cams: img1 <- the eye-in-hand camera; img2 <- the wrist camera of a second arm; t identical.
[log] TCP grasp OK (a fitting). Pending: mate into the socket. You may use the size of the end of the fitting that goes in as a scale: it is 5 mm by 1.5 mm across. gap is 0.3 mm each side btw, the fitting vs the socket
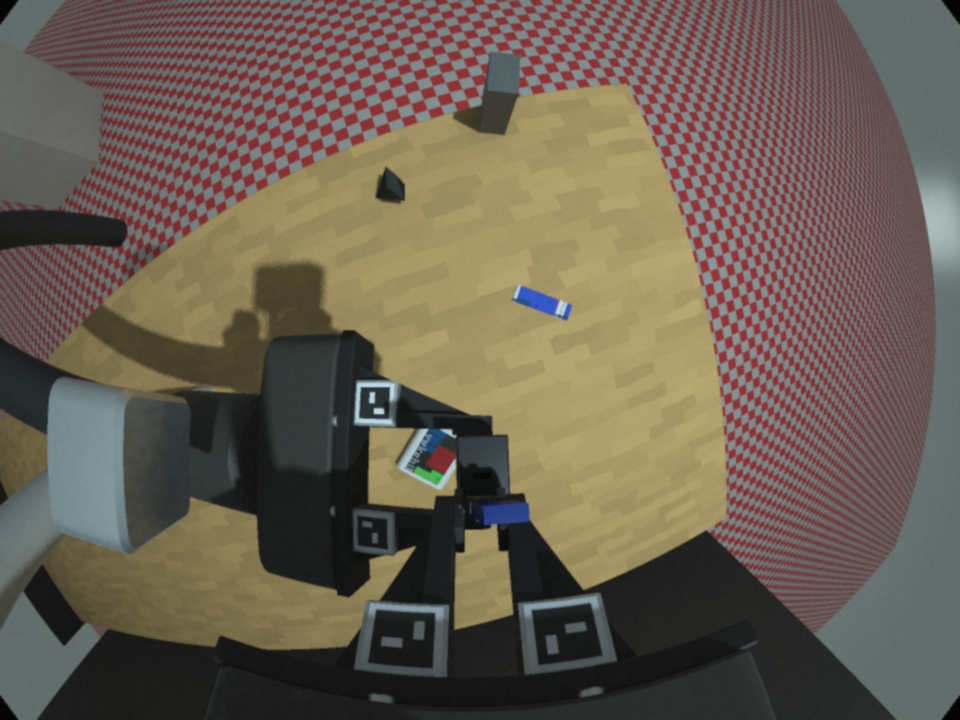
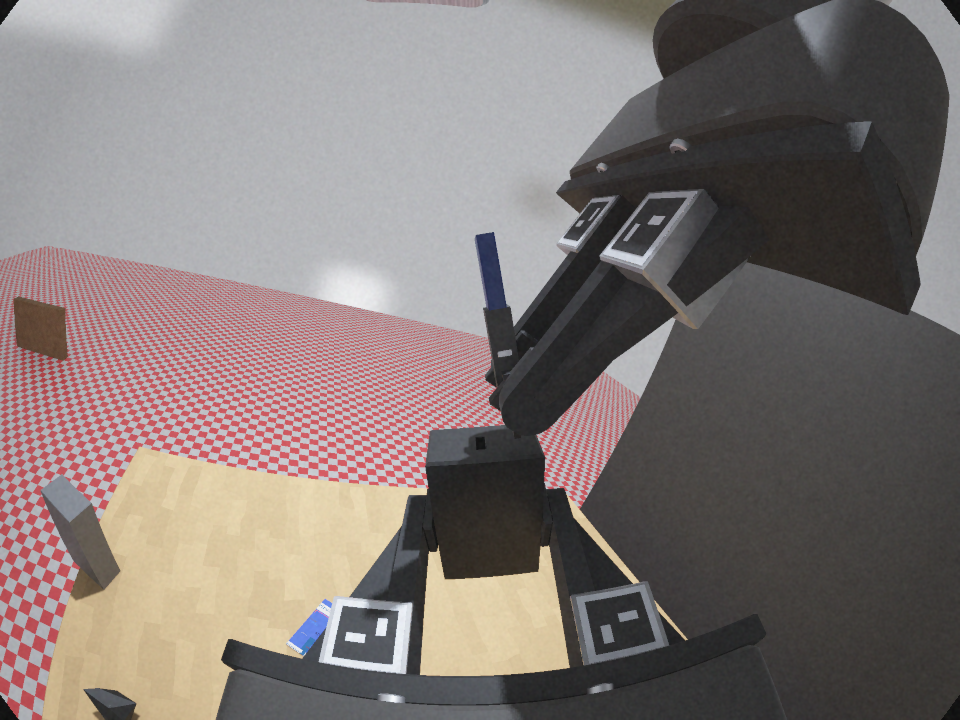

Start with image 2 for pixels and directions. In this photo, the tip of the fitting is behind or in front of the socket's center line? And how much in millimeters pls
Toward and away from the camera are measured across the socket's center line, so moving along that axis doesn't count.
in front, 2.1 mm

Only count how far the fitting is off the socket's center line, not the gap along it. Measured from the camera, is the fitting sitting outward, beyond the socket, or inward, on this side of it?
Inward

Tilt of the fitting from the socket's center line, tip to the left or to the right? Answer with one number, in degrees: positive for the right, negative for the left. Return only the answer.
7

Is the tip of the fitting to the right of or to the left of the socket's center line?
right

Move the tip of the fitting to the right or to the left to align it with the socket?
left

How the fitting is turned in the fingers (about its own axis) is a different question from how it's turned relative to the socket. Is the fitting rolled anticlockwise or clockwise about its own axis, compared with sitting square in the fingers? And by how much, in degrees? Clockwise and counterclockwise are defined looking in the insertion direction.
anticlockwise, 1°

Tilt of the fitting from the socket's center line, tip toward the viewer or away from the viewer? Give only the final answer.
toward

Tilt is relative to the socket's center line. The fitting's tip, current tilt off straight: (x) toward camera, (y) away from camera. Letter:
x
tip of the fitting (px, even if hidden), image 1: [474, 503]
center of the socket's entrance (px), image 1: [481, 475]
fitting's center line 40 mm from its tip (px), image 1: [503, 512]
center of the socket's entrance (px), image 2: [480, 442]
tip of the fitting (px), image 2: [516, 434]
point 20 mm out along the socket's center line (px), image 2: [475, 361]
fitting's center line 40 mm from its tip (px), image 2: [486, 251]
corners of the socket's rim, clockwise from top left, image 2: [475, 437], [484, 436], [486, 448], [476, 449]
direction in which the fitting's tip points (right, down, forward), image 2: [0.17, 0.96, 0.23]
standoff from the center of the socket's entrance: 3.2 mm
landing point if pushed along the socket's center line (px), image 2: [516, 446]
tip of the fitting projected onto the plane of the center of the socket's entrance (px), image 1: [473, 501]
